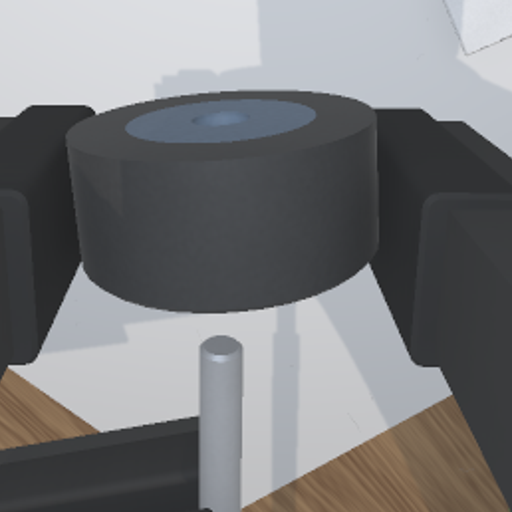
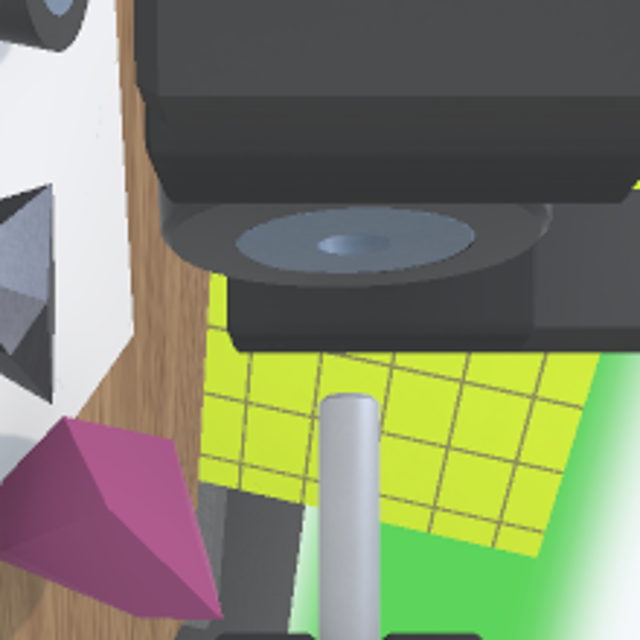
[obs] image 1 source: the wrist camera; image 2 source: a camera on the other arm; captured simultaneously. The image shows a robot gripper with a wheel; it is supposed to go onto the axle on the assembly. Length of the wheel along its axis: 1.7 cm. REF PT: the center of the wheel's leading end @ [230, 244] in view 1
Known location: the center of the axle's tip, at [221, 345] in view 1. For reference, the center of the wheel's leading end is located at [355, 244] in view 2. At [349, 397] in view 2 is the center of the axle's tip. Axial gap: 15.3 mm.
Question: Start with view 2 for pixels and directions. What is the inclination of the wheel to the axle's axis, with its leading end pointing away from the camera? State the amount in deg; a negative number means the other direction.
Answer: 5
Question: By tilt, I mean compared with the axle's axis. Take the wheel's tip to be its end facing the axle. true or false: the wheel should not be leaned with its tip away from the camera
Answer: true
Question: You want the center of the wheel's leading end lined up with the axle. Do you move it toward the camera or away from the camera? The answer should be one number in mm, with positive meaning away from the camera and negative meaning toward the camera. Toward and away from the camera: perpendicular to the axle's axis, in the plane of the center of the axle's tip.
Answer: -1.1
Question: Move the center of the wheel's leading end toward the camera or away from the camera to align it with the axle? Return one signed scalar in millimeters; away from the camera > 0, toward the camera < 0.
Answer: -1.1
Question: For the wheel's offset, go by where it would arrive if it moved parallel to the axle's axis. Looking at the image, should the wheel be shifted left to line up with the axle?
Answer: Yes
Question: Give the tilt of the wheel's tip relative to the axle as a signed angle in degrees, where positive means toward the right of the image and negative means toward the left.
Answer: +2°
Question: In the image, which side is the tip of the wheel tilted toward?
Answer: Right
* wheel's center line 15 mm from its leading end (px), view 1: [221, 133]
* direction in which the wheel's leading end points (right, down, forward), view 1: [0.07, 0.97, 0.23]
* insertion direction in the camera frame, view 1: [-0.01, 0.97, 0.26]
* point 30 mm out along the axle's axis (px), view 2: [349, 85]
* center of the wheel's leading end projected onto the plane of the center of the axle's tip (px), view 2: [355, 400]
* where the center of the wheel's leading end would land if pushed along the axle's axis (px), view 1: [229, 347]
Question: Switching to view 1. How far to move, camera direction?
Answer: 0.6 mm away from the camera.
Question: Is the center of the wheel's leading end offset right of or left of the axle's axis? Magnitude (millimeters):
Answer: right, 1.1 mm
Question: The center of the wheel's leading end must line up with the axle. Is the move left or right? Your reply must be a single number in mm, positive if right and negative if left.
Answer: -1.1
